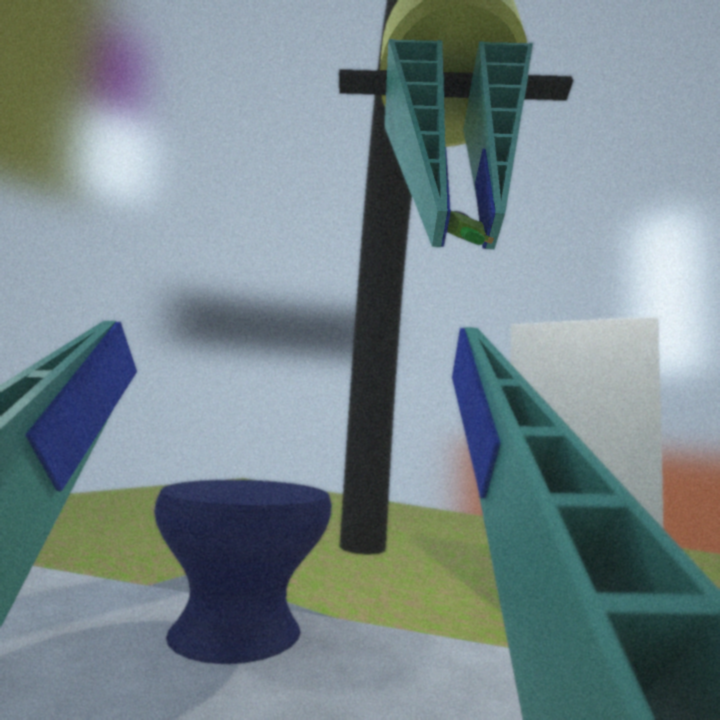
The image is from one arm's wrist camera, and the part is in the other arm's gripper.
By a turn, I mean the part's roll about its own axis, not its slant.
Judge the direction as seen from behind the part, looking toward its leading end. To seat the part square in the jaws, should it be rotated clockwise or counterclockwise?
clockwise
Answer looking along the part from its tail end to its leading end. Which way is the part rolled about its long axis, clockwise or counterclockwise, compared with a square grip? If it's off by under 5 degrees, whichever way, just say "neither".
counterclockwise
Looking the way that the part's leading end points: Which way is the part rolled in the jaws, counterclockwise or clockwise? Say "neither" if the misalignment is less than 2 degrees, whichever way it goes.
counterclockwise
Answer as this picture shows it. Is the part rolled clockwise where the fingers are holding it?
yes
